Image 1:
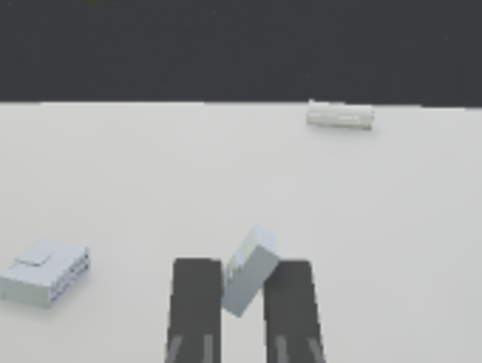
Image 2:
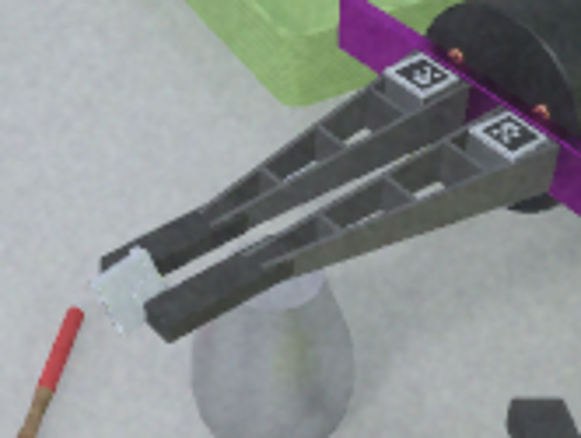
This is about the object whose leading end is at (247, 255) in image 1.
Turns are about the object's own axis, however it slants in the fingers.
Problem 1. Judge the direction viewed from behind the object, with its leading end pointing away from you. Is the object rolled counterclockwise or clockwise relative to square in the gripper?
Clockwise
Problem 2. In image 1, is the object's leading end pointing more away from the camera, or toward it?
Away
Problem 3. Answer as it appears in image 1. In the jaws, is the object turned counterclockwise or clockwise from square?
Clockwise
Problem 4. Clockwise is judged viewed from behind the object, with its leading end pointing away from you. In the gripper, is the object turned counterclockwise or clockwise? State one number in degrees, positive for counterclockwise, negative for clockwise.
-31
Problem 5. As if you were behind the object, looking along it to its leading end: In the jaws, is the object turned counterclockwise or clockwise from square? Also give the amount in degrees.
31° clockwise
